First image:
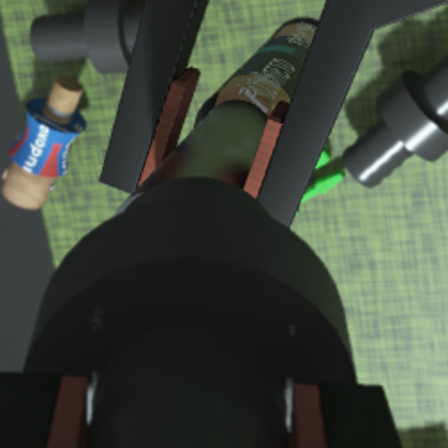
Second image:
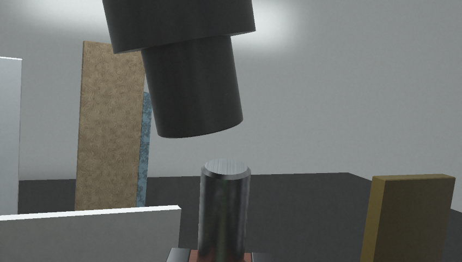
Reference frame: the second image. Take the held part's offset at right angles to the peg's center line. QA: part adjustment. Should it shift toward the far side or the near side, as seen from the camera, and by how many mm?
Far side, 4 mm
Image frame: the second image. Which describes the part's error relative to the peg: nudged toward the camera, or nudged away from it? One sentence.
It's nudged toward the camera.
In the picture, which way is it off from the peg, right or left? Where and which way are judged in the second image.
left
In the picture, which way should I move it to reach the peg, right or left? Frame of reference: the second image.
right
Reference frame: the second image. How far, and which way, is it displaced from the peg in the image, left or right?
7 mm left
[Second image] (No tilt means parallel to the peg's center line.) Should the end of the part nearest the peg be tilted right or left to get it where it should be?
left
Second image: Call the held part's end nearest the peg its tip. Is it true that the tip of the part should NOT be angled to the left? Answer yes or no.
no
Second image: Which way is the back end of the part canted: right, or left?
It's canted left.
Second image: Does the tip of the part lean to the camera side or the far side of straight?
It leans to the camera side, by 5°.
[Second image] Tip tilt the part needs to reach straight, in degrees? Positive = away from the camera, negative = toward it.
+5°
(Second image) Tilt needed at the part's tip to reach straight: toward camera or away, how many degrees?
Away, 5°
